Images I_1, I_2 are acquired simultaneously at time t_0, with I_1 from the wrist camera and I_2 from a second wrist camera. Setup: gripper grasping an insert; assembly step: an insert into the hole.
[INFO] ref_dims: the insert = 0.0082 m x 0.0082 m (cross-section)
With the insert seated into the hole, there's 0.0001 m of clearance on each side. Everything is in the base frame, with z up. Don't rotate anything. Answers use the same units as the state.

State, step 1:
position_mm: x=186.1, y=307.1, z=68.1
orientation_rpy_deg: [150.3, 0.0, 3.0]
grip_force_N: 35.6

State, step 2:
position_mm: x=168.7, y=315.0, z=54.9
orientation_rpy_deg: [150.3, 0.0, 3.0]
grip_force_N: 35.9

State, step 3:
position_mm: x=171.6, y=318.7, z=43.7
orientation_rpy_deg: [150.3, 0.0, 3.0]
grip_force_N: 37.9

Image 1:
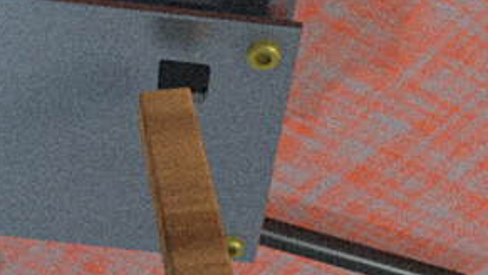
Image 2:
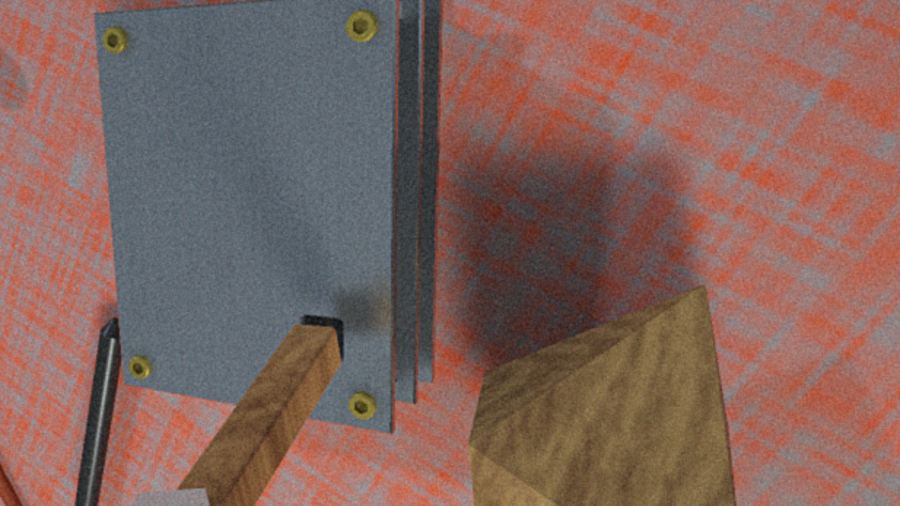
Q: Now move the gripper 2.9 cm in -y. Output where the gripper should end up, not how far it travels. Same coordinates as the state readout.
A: x=171.6, y=289.7, z=43.7
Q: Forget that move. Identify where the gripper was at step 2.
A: x=168.7, y=315.0, z=54.9
